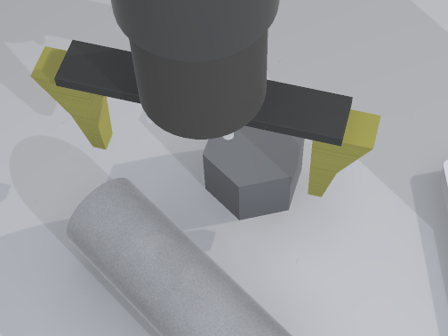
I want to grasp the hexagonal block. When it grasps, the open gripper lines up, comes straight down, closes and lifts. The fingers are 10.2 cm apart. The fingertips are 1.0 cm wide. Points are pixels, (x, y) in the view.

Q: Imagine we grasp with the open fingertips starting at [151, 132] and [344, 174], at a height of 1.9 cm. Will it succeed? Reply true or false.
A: true
